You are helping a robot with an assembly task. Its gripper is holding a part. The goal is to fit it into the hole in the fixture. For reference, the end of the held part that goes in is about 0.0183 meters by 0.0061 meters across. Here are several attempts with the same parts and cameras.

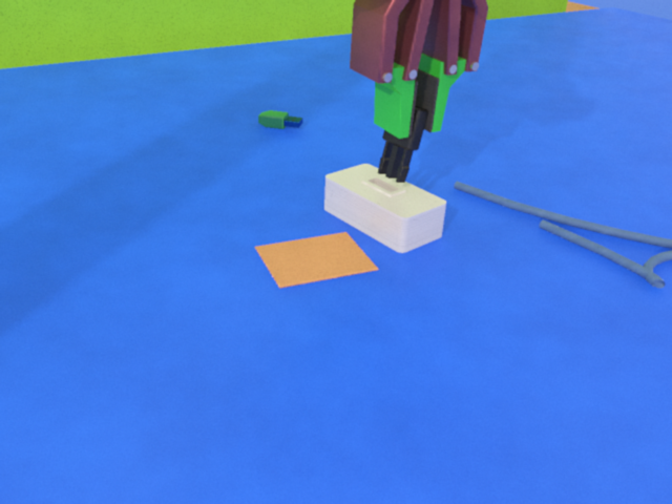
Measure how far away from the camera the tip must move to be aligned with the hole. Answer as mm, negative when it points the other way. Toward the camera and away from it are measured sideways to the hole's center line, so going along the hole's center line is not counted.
+1.8
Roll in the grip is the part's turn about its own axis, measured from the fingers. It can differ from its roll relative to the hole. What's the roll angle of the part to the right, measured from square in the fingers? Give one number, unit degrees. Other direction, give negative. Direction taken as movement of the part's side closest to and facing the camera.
+9
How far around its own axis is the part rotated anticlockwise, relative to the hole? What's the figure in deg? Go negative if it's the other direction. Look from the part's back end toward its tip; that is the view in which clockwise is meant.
-1
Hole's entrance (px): [383, 184]

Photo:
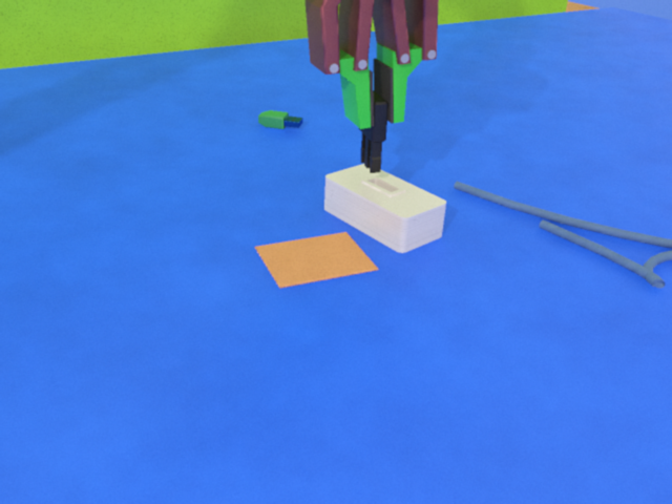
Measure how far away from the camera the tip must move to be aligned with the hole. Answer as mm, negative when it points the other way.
-7.9
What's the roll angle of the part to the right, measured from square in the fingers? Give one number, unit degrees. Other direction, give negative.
0
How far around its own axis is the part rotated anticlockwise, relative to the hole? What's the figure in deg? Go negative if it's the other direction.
-21
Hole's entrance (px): [383, 184]

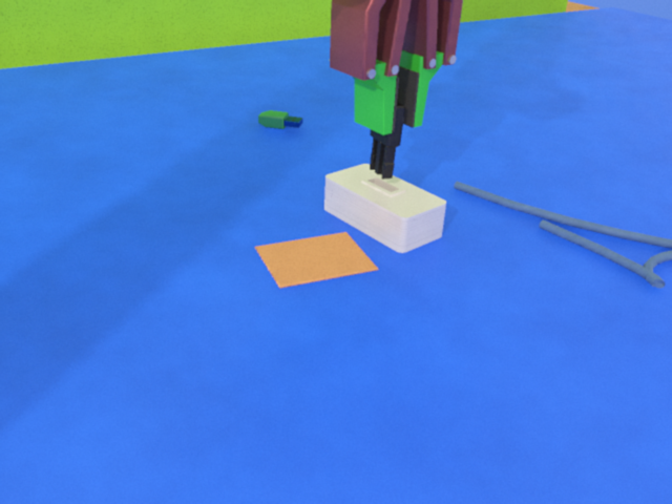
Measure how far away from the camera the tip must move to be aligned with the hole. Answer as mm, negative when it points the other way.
-2.1
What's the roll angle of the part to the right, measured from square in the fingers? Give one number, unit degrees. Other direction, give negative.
-14
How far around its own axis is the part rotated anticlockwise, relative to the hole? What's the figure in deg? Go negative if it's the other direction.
-16
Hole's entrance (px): [383, 184]

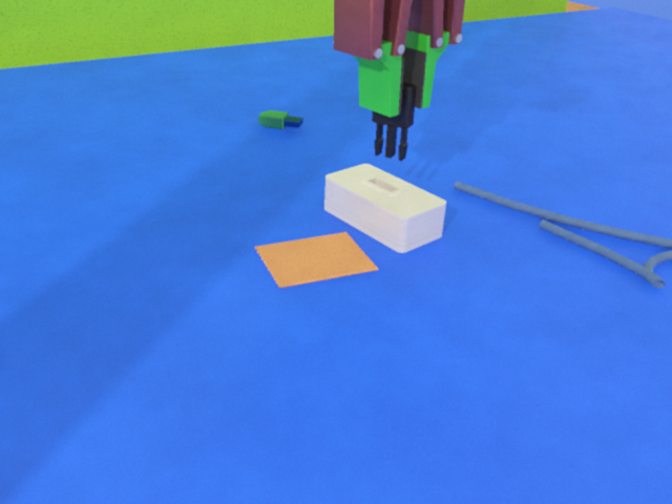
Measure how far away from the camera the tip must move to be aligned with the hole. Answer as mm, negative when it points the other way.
-4.5
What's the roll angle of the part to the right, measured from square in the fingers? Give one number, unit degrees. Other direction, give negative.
+21
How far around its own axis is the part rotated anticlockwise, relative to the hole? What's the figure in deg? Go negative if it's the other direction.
+21
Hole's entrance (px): [383, 184]

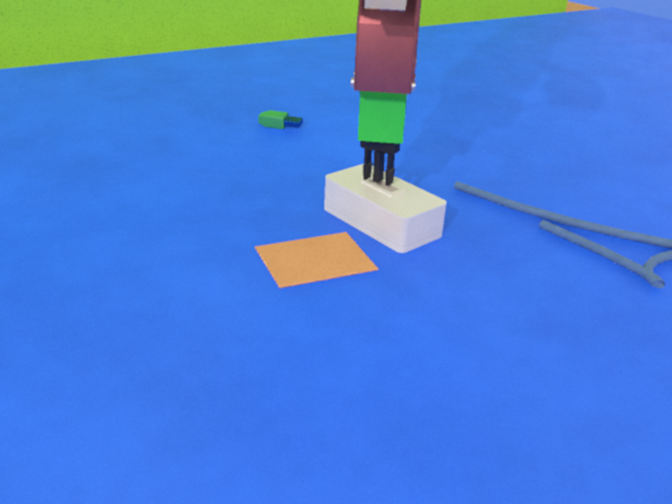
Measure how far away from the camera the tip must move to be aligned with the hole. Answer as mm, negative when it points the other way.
-3.6
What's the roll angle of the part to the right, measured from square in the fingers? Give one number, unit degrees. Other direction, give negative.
-26
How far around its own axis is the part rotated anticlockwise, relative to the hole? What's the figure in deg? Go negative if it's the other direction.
+17
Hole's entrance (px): [383, 184]

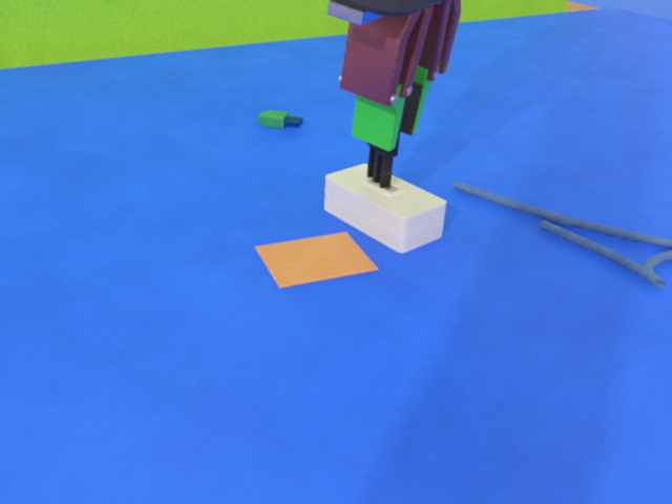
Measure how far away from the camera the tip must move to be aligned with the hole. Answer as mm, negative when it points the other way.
-2.9
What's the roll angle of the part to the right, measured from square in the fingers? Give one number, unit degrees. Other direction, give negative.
-31
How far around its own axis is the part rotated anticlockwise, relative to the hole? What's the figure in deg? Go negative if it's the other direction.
-14
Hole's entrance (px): [383, 184]

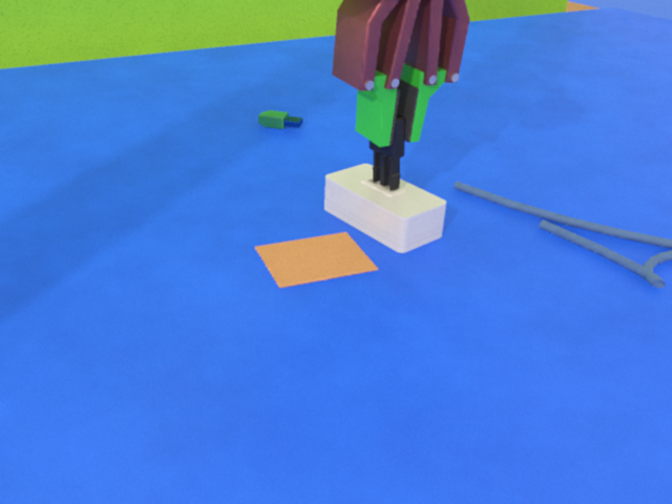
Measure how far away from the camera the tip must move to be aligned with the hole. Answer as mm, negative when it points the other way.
+1.3
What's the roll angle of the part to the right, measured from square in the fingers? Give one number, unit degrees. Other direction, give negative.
+4
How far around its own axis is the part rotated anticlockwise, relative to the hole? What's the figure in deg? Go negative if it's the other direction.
-5
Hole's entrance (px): [383, 184]

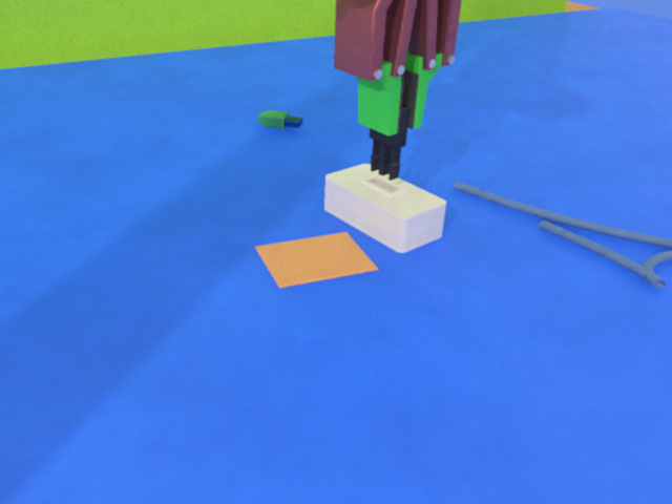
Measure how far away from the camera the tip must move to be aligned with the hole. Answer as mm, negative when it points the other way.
0.0
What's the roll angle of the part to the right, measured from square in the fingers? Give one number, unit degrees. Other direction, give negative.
0
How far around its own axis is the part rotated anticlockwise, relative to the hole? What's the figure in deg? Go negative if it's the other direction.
0
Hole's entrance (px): [383, 184]
